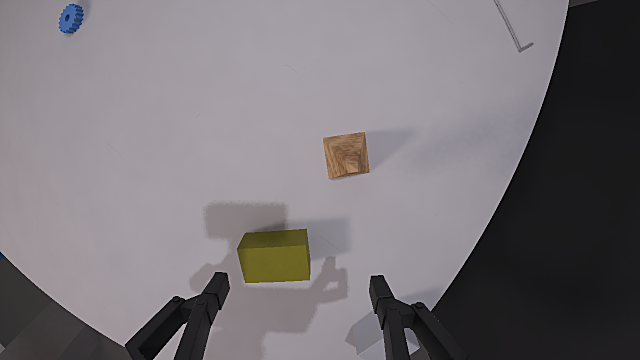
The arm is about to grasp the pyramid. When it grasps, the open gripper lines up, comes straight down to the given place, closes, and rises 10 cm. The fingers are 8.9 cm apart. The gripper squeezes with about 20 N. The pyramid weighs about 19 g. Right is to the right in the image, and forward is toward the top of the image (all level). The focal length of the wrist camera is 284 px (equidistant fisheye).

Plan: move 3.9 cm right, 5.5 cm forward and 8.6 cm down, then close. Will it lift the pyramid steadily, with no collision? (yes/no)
yes
